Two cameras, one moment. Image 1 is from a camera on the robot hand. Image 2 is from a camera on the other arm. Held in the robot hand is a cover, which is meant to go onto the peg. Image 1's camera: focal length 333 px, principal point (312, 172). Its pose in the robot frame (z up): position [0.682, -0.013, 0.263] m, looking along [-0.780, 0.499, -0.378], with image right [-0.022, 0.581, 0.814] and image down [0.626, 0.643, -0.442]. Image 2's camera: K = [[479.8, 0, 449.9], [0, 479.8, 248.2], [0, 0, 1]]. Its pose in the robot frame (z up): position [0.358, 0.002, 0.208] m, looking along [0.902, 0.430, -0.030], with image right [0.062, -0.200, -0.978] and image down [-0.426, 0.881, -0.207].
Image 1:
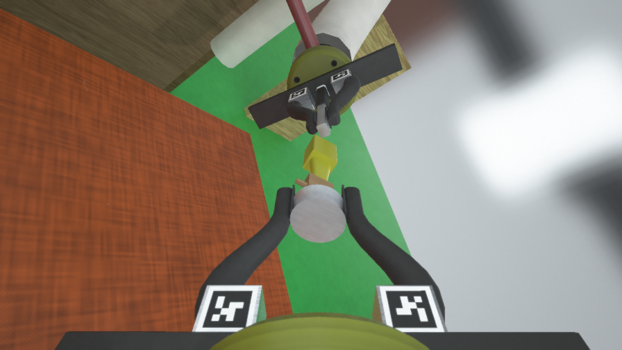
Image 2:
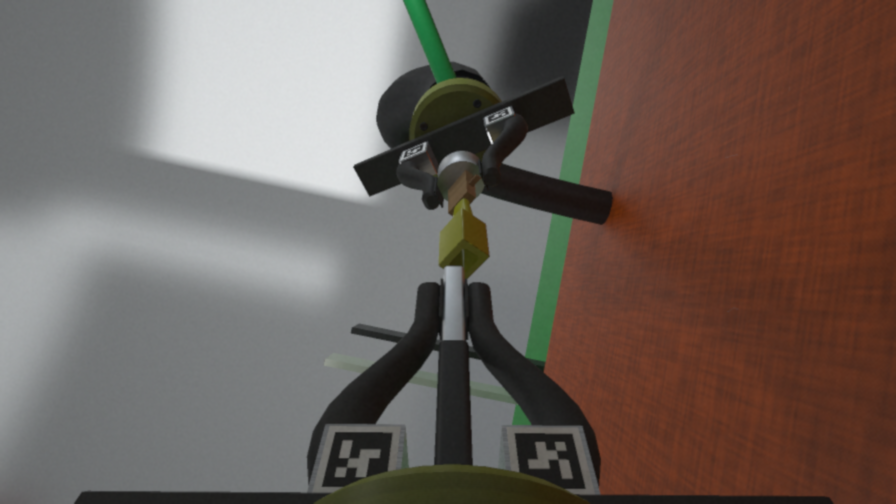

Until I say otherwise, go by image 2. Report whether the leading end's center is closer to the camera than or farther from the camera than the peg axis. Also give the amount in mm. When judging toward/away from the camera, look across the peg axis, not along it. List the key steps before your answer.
Image 2: leading end at (463, 261), peg at (454, 277)
Image 1: leading end at (320, 148), peg at (323, 130)
Let g be the gap along the axis, d the offset away from image 2's camera, and s the offset to the right in image 2
s ≈ 3.6 mm
In image 2 it looks 6.1 mm out along the axis: 0.58 g - 0.81 d + 0.02 s = 6.1
In image 1 it looks 10.7 mm out along the axis: 0.41 g + 0.85 d + 0.33 s = 10.7
Solving: g = 15.5 mm, d = 3.7 mm
Answer: 3.7 mm farther
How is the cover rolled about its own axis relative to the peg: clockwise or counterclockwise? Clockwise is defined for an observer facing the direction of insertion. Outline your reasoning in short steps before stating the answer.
Across its leading end, its midline runs from (449, 252) to (477, 269)
Matched to the peg, that would run from (446, 261) to (481, 261)
So it's rolled about 37° counterclockwise
Answer: counterclockwise
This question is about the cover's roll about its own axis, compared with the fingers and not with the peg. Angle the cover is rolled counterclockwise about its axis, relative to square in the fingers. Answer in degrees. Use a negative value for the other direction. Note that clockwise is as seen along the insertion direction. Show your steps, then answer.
Across its leading end, its midline runs from (449, 252) to (477, 269)
Square in the fingers, that would run from (457, 247) to (470, 274)
So it's rolled about 30° clockwise
Answer: -30
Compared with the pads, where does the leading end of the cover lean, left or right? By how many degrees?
1° left
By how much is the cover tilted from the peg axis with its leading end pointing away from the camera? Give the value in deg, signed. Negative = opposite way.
3
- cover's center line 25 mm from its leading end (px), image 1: (319, 167)
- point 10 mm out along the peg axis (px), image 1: (323, 137)
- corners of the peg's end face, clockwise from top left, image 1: (315, 126), (325, 122), (331, 134), (321, 138)
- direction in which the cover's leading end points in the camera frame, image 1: [0.03, -0.47, 0.88]
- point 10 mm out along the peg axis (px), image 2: (454, 261)
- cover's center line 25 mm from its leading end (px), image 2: (462, 224)
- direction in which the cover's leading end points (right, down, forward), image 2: [0.00, 0.57, -0.82]
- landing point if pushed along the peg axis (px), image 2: (464, 286)
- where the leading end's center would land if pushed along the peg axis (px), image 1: (320, 137)
